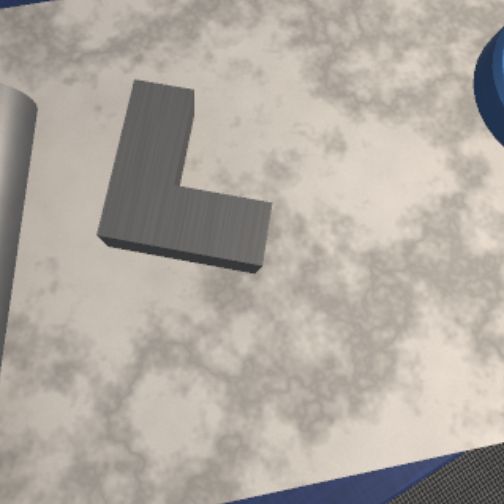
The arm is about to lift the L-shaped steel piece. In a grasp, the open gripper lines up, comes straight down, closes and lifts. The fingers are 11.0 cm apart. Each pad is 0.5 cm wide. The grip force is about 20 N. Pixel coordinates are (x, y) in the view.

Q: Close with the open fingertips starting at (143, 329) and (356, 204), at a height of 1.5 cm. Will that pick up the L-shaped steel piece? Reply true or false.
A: false
